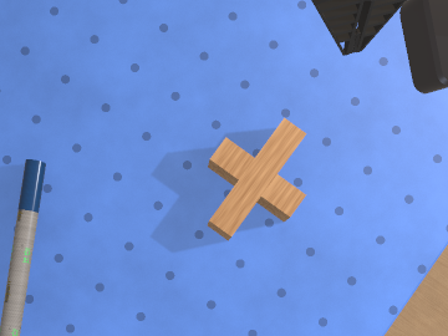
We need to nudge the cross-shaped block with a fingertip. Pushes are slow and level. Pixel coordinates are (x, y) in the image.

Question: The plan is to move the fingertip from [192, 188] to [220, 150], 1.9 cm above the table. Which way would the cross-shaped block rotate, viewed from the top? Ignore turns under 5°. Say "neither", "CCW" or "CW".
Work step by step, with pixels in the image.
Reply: In the image, it goes mostly up.
The center of mass is at [255, 180].
The push's line passes left of the center of mass.
Pushing up, left of the center of mass, turns it clockwise.
Answer: CW
